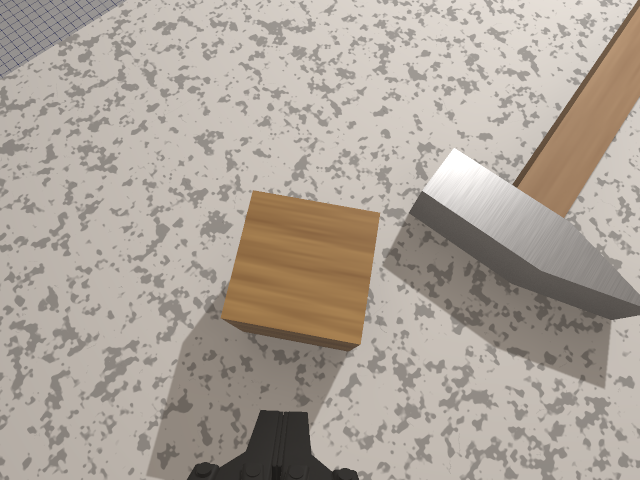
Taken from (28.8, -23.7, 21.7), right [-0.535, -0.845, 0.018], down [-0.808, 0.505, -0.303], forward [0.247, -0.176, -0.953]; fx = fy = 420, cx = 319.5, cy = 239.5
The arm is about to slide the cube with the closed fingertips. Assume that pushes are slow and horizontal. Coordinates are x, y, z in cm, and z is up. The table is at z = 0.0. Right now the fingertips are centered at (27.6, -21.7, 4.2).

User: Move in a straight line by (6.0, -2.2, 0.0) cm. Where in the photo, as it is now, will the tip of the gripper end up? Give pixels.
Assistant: (256, 270)

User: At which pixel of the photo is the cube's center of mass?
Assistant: (304, 277)

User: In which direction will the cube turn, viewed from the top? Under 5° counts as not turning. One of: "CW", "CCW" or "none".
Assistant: CW

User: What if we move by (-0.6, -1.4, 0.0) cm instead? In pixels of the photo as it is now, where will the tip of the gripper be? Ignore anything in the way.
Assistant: (323, 421)

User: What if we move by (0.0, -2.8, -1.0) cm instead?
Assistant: (342, 387)

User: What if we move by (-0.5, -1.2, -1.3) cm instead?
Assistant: (316, 419)

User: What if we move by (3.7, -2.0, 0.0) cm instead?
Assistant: (279, 317)
